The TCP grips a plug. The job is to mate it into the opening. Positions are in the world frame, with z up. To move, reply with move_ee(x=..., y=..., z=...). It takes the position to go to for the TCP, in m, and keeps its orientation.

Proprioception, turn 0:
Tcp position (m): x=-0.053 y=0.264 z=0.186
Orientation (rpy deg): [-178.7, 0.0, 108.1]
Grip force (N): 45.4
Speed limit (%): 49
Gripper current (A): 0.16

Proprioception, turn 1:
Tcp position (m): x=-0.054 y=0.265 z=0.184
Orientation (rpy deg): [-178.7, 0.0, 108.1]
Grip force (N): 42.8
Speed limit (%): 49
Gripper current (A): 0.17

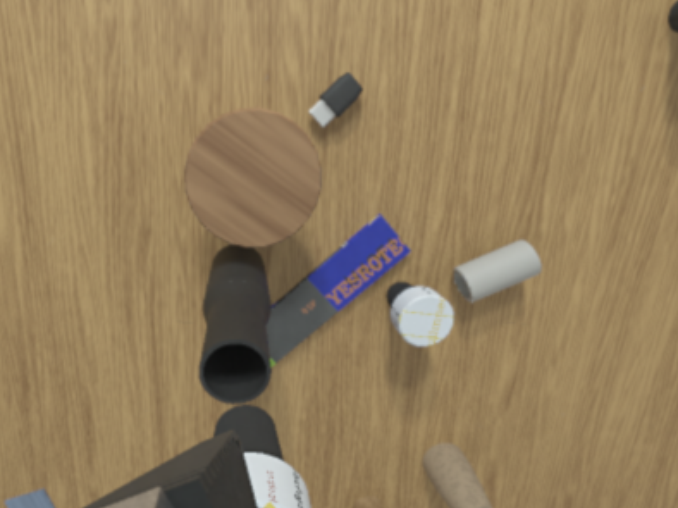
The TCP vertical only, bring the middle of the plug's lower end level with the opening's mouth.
move_ee(x=-0.054, y=0.265, z=0.161)
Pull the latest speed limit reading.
49%
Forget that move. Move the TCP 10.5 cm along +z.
move_ee(x=-0.054, y=0.265, z=0.289)
